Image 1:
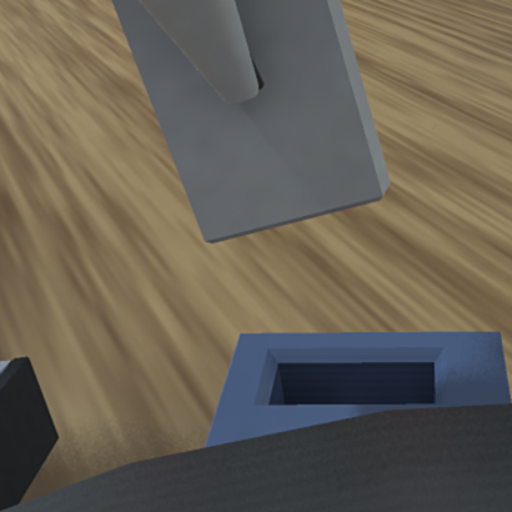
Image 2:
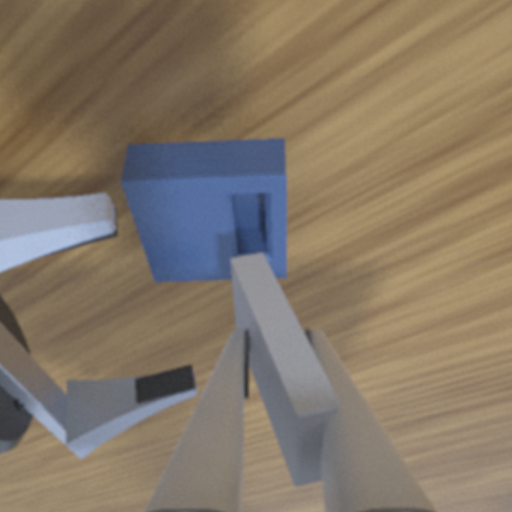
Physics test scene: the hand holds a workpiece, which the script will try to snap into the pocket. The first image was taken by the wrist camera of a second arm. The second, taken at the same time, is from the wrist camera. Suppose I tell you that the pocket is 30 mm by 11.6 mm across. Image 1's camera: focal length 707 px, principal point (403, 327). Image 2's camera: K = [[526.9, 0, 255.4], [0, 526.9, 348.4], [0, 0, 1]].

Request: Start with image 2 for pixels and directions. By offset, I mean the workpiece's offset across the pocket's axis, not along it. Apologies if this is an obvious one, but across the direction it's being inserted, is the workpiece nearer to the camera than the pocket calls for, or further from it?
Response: nearer

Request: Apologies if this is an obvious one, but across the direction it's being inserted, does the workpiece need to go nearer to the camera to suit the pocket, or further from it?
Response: further

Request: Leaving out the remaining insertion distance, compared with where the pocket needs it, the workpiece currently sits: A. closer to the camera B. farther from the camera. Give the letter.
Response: A

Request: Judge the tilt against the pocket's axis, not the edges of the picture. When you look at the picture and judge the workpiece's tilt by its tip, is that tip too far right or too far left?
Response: The tip is too far left.

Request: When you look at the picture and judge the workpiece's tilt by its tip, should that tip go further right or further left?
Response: The tip should go further right.

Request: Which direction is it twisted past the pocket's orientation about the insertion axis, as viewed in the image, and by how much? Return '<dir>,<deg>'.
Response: clockwise,3

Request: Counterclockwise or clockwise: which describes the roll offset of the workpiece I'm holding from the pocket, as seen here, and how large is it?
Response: Clockwise, 3°.

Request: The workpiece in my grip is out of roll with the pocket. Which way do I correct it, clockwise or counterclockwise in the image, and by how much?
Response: Counterclockwise, by 3°.

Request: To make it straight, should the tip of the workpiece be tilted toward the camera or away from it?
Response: The tip should be tilted 16° toward the camera.

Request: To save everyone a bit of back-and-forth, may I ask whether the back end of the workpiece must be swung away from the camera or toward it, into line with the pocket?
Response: Away

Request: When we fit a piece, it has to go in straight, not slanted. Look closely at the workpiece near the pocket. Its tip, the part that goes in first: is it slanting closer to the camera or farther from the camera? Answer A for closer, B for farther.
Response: B
